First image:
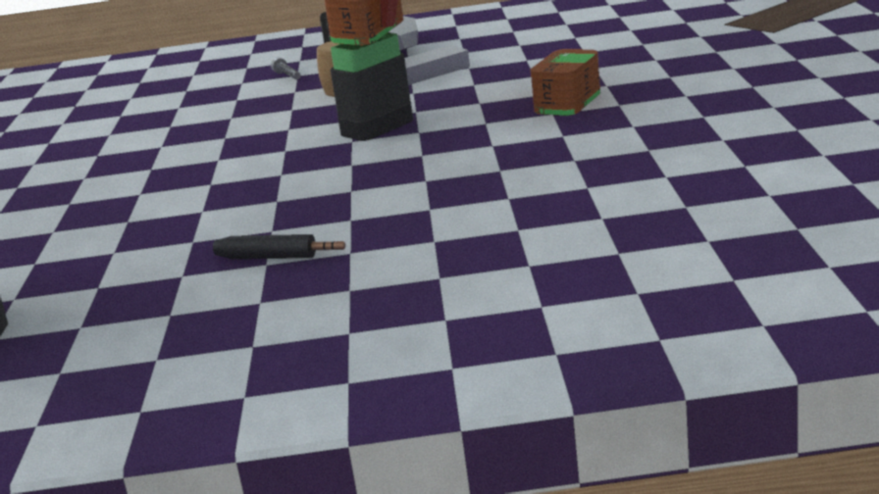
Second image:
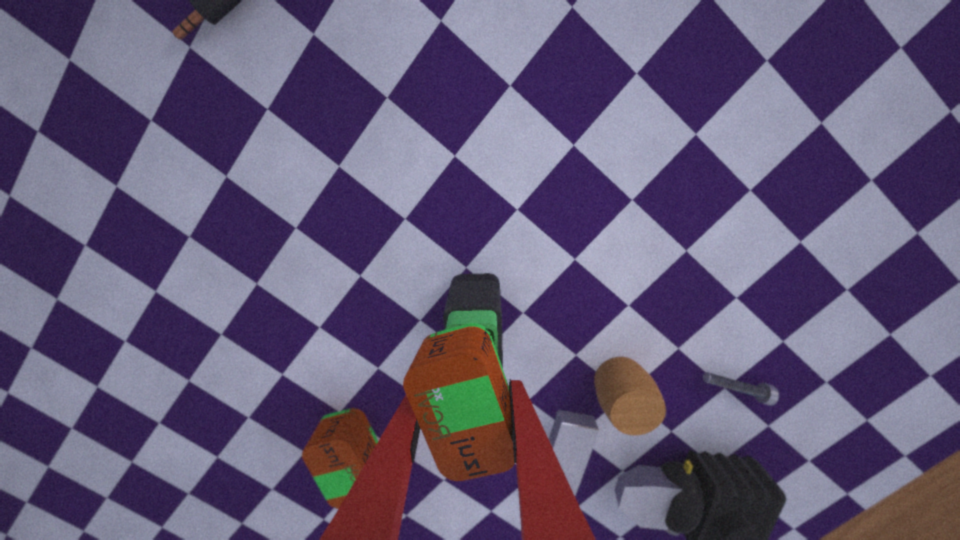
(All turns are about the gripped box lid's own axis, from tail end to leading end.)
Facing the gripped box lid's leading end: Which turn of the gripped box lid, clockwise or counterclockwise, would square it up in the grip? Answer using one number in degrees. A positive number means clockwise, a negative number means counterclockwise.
-18

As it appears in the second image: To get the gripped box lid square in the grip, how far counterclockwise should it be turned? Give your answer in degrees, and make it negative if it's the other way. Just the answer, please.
-18

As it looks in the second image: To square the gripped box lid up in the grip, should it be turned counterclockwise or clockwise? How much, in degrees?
Clockwise, 18 degrees

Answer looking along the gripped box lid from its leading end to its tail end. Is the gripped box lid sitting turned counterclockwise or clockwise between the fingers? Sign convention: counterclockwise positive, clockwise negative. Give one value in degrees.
-18
